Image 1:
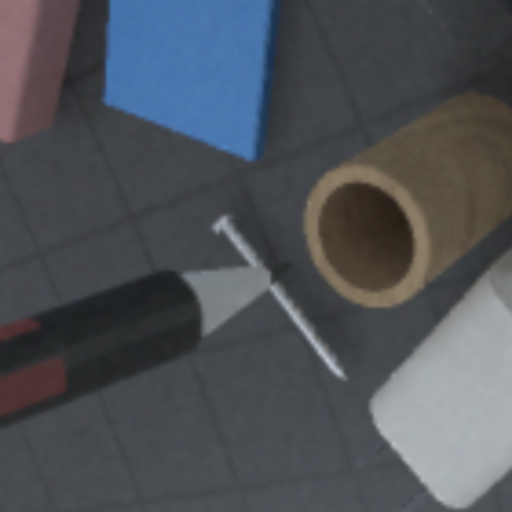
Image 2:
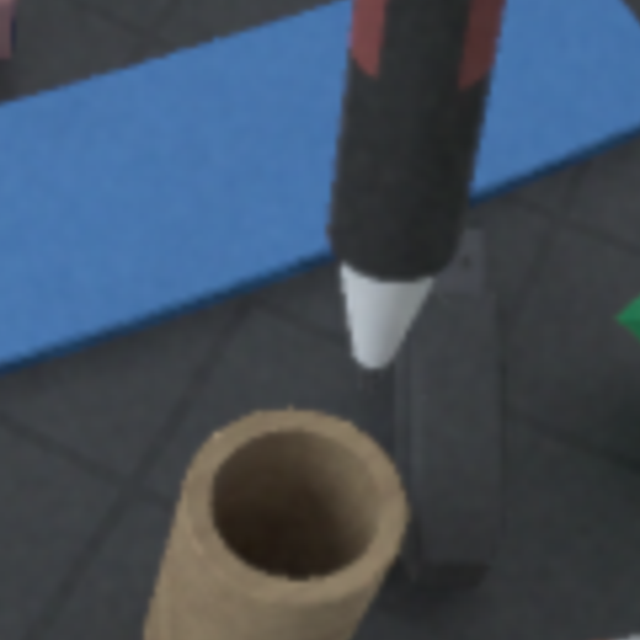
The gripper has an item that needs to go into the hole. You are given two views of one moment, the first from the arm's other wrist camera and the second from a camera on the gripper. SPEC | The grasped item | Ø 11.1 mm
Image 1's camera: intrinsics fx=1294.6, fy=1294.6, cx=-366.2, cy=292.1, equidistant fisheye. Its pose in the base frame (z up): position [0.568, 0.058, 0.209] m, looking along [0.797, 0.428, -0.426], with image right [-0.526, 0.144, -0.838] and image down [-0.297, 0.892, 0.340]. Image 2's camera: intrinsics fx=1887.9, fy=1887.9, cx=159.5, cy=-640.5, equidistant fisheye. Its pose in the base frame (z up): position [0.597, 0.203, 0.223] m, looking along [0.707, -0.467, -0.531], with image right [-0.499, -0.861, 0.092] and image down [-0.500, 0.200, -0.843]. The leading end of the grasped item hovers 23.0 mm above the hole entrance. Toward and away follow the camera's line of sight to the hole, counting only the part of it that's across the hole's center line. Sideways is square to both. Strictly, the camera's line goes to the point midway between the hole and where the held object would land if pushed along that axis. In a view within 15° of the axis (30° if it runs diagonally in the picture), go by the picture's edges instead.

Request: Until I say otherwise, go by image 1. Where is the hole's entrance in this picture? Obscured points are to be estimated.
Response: [365, 237]

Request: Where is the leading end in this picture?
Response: [289, 266]

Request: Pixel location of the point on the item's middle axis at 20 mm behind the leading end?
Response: [186, 307]

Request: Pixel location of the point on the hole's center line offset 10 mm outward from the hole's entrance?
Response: [333, 259]

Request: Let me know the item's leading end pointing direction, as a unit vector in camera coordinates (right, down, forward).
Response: [0.92, -0.26, 0.29]

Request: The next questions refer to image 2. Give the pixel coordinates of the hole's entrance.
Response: [296, 503]

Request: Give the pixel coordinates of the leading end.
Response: [367, 389]

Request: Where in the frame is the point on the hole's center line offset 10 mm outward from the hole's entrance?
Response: [311, 464]

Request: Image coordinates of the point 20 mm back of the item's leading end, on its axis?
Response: [390, 251]

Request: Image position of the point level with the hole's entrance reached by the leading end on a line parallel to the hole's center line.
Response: [326, 488]

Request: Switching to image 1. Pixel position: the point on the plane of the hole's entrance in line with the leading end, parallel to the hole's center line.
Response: [367, 215]

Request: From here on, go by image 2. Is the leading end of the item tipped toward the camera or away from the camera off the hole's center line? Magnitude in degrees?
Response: 7 deg toward

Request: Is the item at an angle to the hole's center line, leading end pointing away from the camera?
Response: No

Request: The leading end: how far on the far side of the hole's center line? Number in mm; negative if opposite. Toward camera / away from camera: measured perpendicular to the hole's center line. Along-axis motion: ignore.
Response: +3

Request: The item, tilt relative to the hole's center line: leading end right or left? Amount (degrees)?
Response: 7 deg right

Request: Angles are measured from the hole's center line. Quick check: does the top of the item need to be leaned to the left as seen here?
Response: No.

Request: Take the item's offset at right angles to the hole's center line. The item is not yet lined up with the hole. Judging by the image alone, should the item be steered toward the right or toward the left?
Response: Toward the left

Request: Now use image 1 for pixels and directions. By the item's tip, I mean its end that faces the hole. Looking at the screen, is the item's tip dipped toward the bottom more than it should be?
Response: Yes

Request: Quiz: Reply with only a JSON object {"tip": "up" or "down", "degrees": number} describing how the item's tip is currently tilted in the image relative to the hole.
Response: {"tip": "down", "degrees": 8}
